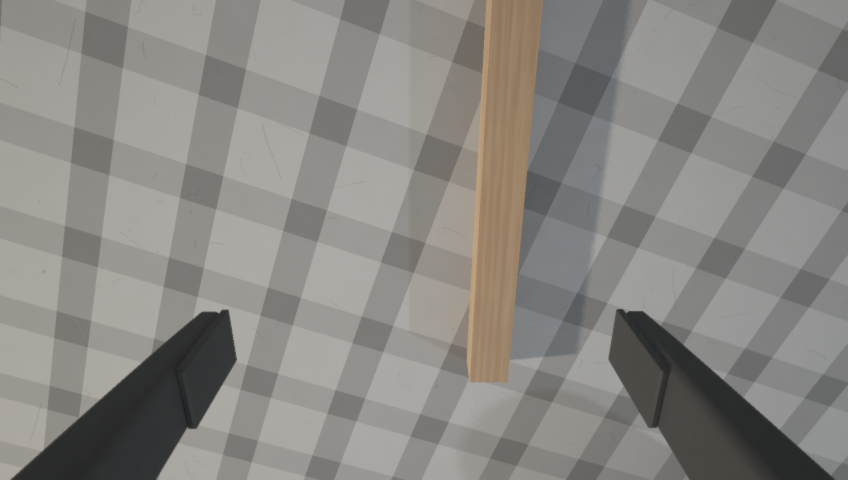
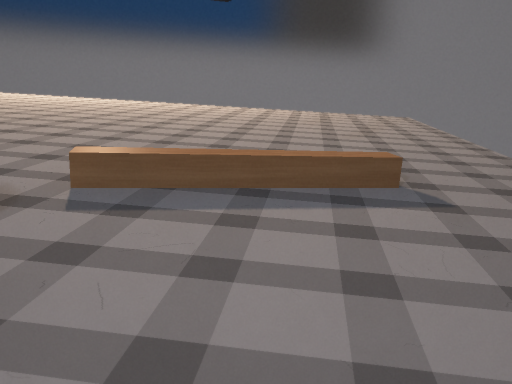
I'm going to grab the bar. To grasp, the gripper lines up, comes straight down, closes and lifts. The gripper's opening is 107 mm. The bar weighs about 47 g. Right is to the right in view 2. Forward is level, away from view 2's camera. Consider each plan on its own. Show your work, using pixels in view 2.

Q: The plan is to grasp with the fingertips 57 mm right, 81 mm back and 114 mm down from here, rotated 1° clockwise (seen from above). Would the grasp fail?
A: Open fingertips: [298, 180] and [373, 242]
Their height above the table: 3 mm
Way in: a finger hits the bar at [287, 153].
Answer: Yes

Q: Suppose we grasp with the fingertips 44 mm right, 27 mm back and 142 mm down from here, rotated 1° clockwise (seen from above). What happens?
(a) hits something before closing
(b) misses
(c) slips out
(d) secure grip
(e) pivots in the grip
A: Open fingertips: [271, 198] and [316, 252]
Their height above the table: -25 mm
Way in: a finger hits the table at [283, 166].
Answer: a

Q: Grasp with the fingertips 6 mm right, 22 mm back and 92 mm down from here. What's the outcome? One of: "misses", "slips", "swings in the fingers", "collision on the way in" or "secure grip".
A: Open fingertips: [222, 129] and [252, 155]
Their height above the table: 25 mm
Way in: clear.
Between the pads: nothing. They close 5 mm short of it.
Answer: misses

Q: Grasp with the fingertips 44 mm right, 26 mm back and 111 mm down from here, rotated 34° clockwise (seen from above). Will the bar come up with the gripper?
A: Open fingertips: [263, 191] and [315, 160]
Their height above the table: 7 mm
Way in: clear.
The fingers overlap it by 13 mm from their tips.
Width at the pads: 34 mm
Once gripped, the pads press on it head-on.
Weight: about 47 g
Center of mass: [245, 168], 30 mm horizontally from the middle of where it's gripped
The pads can hold that.
Answer: Yes.
